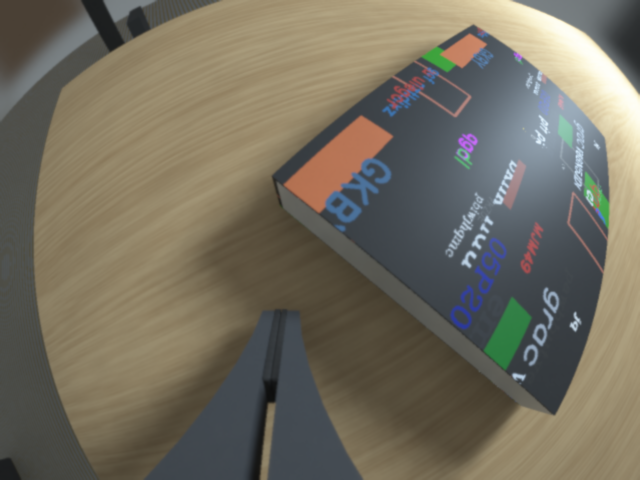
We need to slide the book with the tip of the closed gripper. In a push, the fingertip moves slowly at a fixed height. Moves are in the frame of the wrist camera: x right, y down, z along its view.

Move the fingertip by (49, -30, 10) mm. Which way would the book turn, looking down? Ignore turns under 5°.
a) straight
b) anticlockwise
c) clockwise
a

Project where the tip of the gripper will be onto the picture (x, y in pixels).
(419, 230)
